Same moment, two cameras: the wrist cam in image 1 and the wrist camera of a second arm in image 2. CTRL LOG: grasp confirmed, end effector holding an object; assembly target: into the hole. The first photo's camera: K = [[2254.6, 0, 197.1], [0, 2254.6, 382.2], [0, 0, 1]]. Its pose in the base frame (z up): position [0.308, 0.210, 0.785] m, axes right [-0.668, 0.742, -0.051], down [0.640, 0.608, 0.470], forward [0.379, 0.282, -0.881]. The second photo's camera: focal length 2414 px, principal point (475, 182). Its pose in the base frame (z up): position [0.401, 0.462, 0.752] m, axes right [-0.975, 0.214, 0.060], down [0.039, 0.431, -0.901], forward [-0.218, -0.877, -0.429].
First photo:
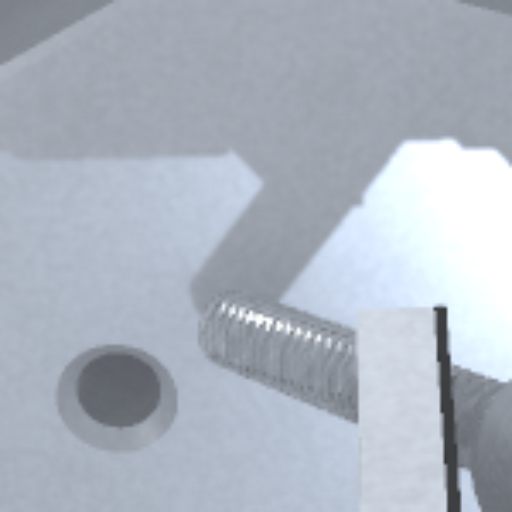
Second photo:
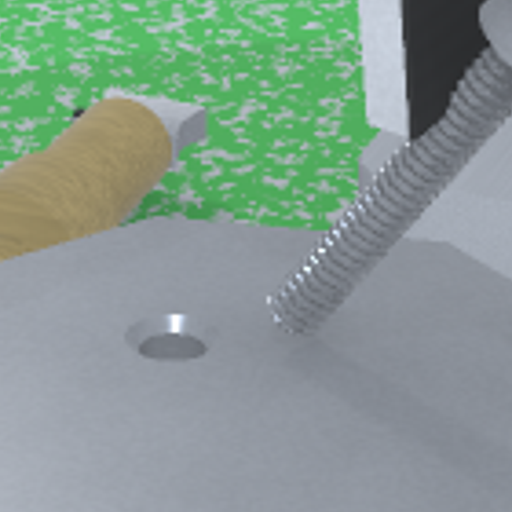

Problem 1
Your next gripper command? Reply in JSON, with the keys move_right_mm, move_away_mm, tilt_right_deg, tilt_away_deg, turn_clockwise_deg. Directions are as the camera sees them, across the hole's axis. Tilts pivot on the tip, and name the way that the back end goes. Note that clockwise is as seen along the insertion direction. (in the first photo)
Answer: {"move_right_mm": -7.8, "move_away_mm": 8.5, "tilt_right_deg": -29, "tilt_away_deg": 19, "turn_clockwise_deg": 0}
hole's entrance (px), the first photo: (117, 399)
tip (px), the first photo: (231, 328)
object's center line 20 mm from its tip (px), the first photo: (379, 385)
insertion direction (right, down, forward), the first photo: [0.05, -0.47, 0.88]
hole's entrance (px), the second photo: (172, 337)
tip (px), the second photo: (291, 316)
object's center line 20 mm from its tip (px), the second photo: (410, 181)
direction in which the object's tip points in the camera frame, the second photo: [-0.60, 0.66, 0.45]
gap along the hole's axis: 2.4 mm
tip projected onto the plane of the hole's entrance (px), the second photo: (290, 338)
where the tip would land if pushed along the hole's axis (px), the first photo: (232, 313)
